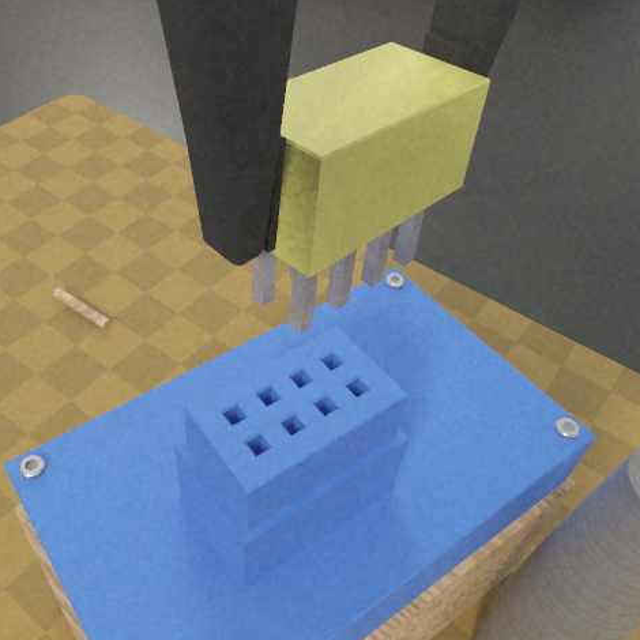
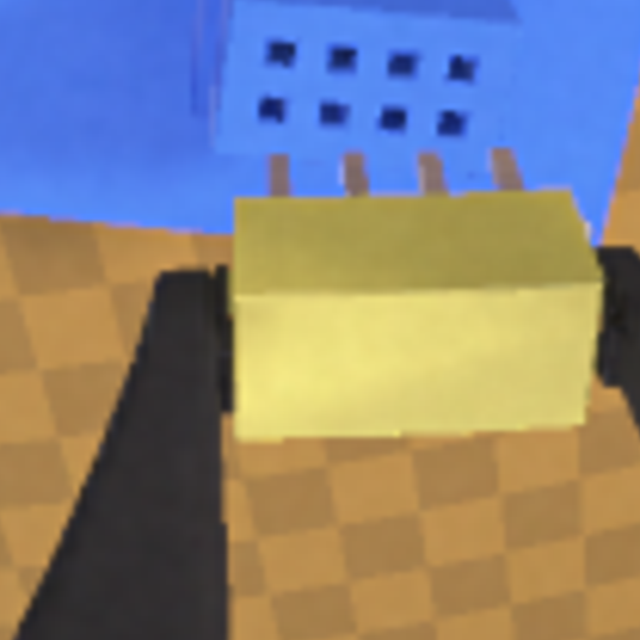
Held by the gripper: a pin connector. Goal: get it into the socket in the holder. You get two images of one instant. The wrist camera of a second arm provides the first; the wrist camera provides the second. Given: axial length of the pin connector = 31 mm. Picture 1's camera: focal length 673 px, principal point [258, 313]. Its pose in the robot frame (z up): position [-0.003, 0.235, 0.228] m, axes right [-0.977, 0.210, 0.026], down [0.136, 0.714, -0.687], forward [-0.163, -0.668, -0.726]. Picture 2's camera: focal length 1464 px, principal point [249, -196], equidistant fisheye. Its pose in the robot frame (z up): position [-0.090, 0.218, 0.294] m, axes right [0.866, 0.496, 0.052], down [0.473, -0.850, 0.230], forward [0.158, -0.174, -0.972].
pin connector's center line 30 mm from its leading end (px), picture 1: [360, 97]
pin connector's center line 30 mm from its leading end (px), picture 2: [416, 361]
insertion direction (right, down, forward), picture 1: [-0.03, 0.69, 0.73]
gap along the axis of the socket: 33.7 mm
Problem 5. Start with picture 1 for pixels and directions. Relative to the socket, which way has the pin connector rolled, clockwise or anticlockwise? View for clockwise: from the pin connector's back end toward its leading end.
anticlockwise
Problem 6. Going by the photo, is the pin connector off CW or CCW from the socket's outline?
It's off 8.1° CCW.
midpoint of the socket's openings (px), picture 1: [297, 399]
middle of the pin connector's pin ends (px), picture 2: [389, 192]
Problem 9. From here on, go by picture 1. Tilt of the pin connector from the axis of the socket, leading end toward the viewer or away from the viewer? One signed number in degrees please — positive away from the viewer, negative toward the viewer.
-4.2
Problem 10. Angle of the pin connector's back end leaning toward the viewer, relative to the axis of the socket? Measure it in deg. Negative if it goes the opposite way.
-4.2
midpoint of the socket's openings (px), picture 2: [367, 91]
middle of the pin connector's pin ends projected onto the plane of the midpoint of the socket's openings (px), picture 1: [316, 404]
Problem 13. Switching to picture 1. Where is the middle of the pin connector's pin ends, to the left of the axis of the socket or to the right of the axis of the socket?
right
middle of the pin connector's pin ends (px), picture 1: [335, 278]
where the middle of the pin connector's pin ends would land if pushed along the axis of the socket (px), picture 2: [352, 69]
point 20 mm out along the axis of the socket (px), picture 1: [305, 331]
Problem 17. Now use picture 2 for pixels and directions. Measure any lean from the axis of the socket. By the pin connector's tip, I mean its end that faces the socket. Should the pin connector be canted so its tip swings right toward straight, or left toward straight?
Left
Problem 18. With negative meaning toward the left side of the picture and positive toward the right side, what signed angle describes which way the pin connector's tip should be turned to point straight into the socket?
-3.8°
